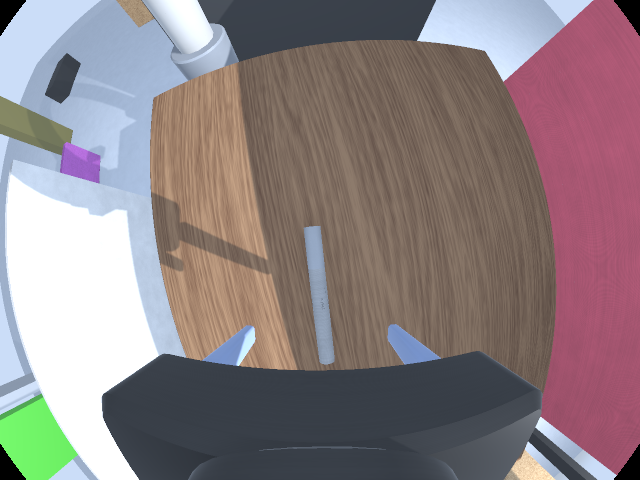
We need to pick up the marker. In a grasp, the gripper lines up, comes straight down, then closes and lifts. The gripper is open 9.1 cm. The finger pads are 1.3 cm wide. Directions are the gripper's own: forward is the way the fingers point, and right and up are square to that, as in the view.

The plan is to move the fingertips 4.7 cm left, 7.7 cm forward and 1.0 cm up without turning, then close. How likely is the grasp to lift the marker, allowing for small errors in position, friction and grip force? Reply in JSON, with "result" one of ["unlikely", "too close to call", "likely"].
{"result": "unlikely"}
